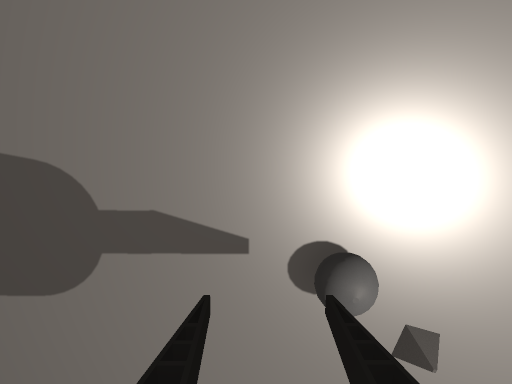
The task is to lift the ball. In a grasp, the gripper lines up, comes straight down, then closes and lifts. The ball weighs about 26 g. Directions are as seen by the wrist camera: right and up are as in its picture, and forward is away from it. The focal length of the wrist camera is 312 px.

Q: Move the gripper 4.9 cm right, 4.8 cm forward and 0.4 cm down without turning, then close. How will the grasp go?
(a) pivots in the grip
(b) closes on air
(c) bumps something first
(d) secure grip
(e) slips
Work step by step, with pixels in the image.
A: Open fingertips: (291, 284) and (380, 284)
Their height above the table: 2.5 cm
Way in: clear.
The fingers overlap it by 1.9 cm from their tips.
Width at the pads: 4.2 cm
Once gripped, the pads press on it about 10° from head-on.
Weight: about 26 g
Center of mass: (345, 283), 0.1 cm horizontally from the middle of where it's gripped
The pads can hold that.
Answer: d
